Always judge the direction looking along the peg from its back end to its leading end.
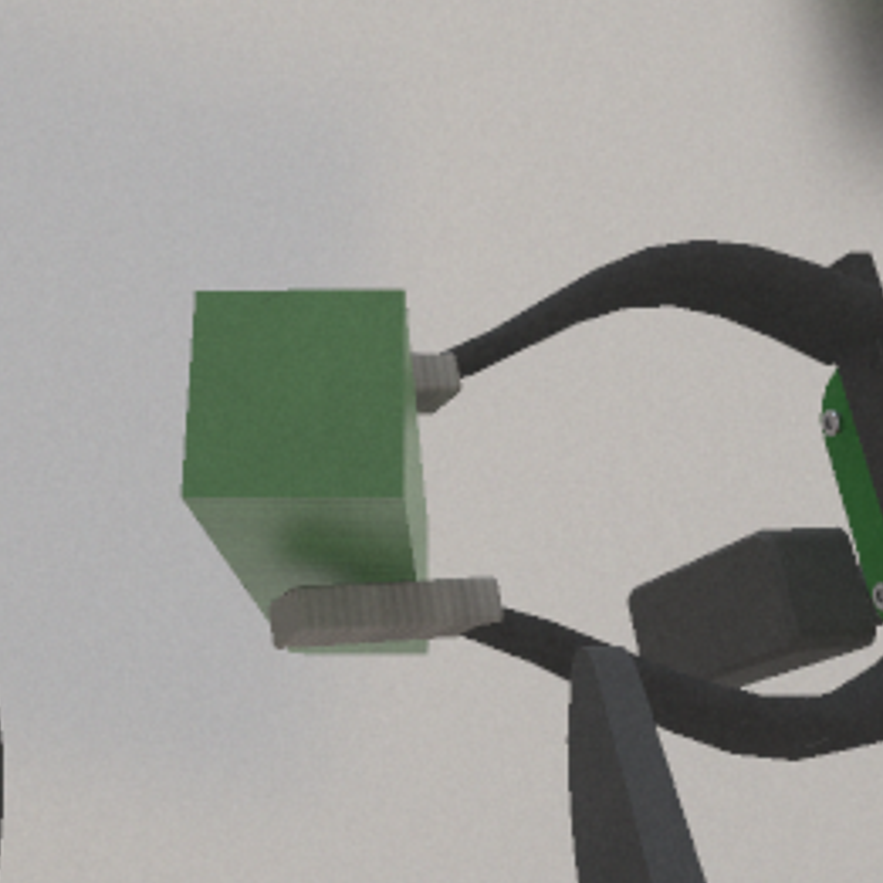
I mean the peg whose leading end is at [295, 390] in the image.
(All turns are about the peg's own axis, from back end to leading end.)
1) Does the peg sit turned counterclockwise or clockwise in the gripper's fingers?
counterclockwise
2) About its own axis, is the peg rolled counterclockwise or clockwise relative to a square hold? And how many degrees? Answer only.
counterclockwise, 9°
